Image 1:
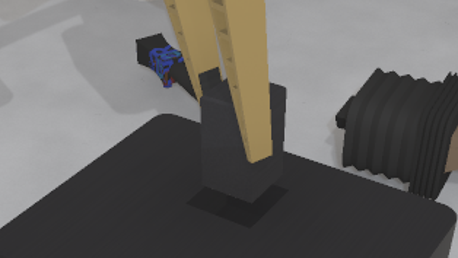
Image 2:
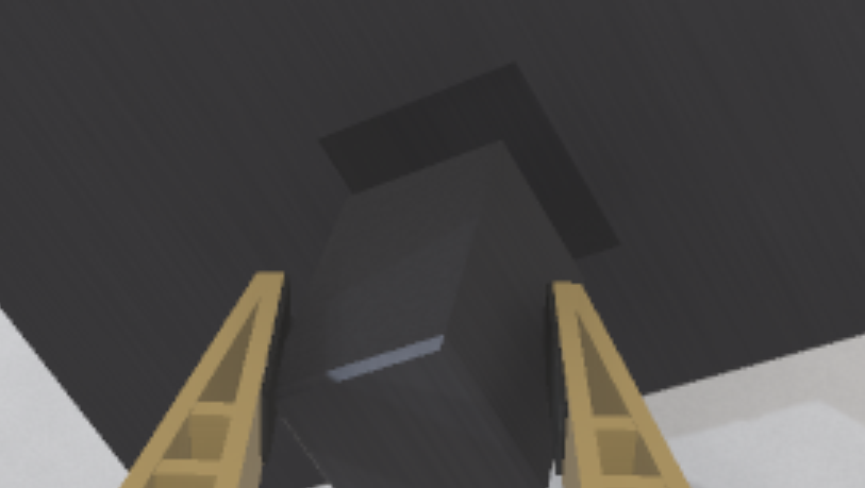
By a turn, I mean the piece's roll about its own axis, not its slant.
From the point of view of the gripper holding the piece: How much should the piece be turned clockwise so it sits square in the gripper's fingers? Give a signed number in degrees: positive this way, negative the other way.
+31.1
